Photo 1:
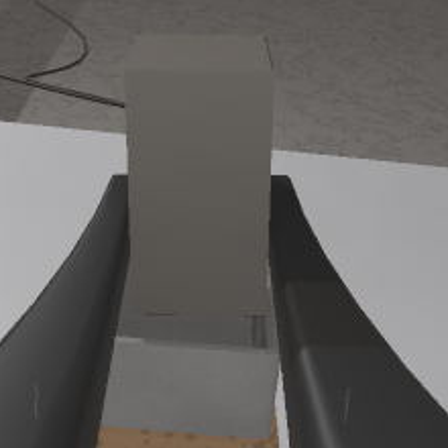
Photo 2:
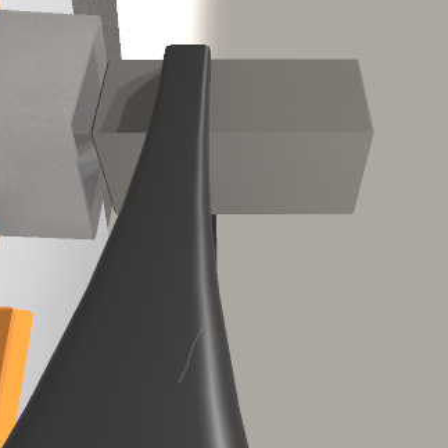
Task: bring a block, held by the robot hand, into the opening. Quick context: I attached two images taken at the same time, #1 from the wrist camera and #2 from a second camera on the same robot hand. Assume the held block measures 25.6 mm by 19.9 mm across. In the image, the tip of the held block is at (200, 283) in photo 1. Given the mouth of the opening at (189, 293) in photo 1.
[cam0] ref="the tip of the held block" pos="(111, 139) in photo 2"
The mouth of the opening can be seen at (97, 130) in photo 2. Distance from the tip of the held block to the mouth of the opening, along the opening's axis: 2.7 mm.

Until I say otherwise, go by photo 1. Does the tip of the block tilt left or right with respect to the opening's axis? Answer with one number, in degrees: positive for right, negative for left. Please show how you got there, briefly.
Tip at (200, 283)
50 mm back along its center line: (200, 54)
If it were straight, that would be at (223, 55)
The difference has a component of 23.0 px left
At about 5.41 px/mm, that's 23.0 / 5.41 = 4.3 mm
Its tail end leans asin(4.3 / 50) = 5° that way, so its tip points right
So: 5

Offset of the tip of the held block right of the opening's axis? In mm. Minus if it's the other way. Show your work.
Tip at (200, 283), opening at (189, 293)
Gap along the axis ≈ 2.7 mm
Pushed straight in, it lands at (199, 294)
Its miss has a component of 9.9 px right
Scale that way ≈ 4.83 px/mm
Offset = 9.9 / 4.83 = 2.0 mm
So: 2.0

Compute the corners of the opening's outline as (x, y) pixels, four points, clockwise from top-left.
(122, 250), (260, 262), (268, 343), (105, 330)

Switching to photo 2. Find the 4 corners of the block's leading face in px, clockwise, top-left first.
(107, 62), (126, 144), (114, 211), (90, 132)

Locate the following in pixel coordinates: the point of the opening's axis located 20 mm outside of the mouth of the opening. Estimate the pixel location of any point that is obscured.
(195, 135)

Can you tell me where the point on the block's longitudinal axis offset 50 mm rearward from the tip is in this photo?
(353, 138)

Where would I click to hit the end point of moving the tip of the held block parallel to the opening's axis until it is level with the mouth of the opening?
(98, 138)

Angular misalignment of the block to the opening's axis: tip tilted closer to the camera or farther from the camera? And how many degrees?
farther, 4°

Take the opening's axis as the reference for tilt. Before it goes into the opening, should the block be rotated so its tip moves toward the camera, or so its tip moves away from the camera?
It should be rotated so its tip moves toward the camera.
